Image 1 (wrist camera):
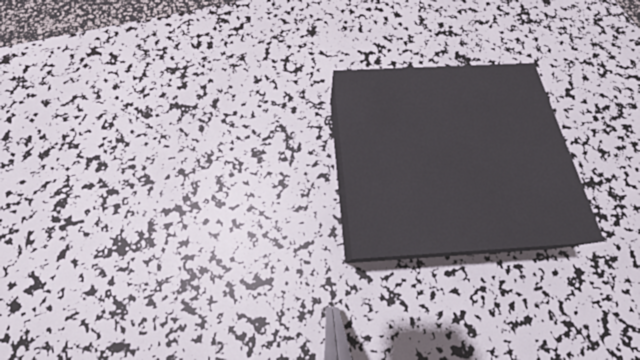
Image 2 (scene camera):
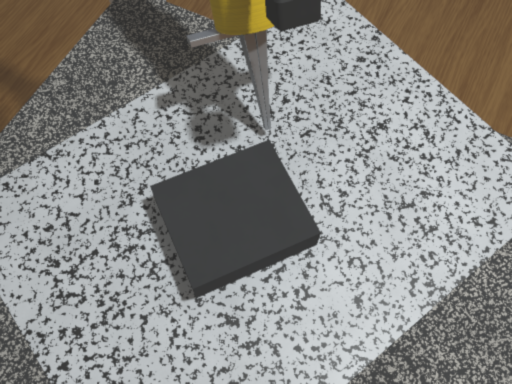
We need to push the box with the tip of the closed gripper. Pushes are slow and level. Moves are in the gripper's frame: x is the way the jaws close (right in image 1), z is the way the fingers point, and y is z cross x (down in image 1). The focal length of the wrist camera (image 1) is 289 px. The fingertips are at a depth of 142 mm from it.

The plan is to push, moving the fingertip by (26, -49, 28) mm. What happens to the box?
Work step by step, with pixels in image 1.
The push goes from (332, 310) to (379, 200).
In image 1, it goes mostly up.
The center of mass is at (443, 159). Projected to the push's height, it's at (440, 162).
The push's line passes left of the center of mass.
Pushing up, left of the center of mass, turns it clockwise.
Answer: It slides, and turns clockwise by about 15° (seen from above).
